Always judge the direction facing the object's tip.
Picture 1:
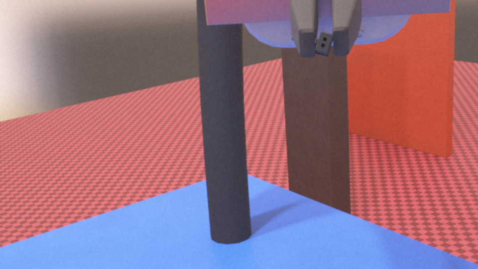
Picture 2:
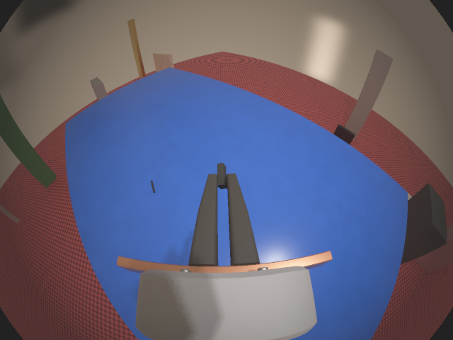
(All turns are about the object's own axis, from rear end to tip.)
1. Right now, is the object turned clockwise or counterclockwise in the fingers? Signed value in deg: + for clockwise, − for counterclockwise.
+19

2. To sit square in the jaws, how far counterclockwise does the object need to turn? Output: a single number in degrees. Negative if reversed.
+19

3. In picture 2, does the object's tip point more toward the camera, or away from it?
Away
